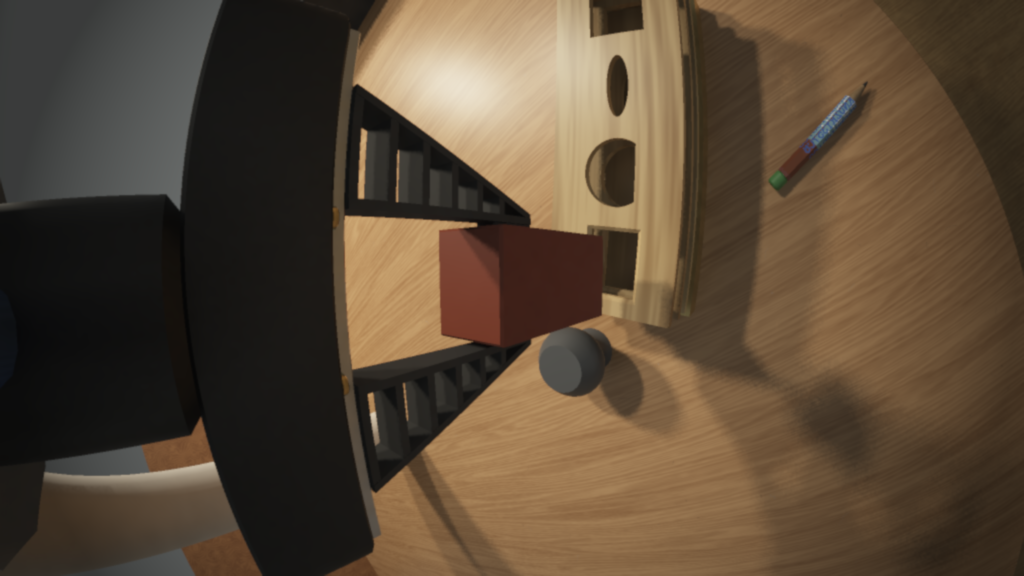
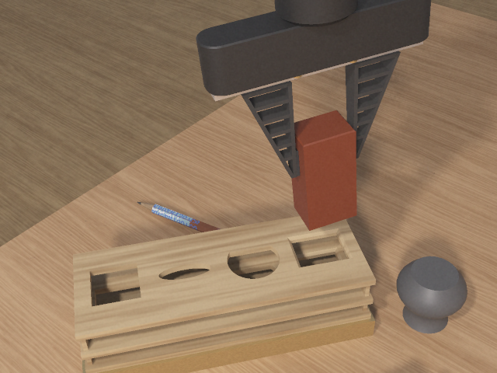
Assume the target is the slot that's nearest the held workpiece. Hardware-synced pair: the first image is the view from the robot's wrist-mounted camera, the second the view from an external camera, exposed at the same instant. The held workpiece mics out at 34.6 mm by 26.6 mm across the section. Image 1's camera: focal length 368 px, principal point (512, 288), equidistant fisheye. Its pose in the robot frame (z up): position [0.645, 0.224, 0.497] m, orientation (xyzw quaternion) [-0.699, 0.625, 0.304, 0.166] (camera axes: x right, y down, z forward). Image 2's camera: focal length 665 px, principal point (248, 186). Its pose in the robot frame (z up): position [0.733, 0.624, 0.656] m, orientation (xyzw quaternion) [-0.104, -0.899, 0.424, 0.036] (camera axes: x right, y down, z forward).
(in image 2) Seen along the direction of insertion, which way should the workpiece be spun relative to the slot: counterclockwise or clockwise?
It should be spun clockwise.
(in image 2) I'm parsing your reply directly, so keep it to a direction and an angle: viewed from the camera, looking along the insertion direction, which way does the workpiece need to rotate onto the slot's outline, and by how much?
clockwise 7°
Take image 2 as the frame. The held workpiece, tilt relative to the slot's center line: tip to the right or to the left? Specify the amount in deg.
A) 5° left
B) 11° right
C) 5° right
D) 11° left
C
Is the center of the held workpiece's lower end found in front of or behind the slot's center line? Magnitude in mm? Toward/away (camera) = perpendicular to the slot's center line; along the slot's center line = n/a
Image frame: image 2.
in front, 0.6 mm
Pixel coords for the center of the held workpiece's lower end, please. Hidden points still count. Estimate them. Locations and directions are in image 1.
(576, 275)
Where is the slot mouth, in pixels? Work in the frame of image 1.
(610, 263)
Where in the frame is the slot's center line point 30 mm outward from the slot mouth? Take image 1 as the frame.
(584, 270)
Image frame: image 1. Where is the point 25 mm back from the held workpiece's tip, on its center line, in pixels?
(547, 277)
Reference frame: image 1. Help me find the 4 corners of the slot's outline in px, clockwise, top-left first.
(590, 228), (637, 233), (631, 300), (586, 292)
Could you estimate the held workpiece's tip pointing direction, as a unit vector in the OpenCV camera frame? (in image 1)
[0.61, -0.07, 0.79]
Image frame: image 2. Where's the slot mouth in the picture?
(319, 247)
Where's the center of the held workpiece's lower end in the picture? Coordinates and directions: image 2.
(325, 212)
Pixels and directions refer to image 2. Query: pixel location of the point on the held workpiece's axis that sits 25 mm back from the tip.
(323, 183)
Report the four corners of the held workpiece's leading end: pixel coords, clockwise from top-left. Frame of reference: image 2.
(295, 208), (339, 194), (355, 215), (310, 230)
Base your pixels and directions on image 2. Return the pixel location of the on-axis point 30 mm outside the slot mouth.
(321, 216)
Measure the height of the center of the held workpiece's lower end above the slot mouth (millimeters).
34.7 mm
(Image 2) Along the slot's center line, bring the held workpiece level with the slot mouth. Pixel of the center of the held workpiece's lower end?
(322, 248)
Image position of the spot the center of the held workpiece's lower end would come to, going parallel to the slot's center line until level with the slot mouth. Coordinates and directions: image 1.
(608, 267)
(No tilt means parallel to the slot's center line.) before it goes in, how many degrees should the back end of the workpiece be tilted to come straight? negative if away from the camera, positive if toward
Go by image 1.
-3°
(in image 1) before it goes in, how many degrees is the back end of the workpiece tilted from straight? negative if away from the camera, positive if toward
+3°
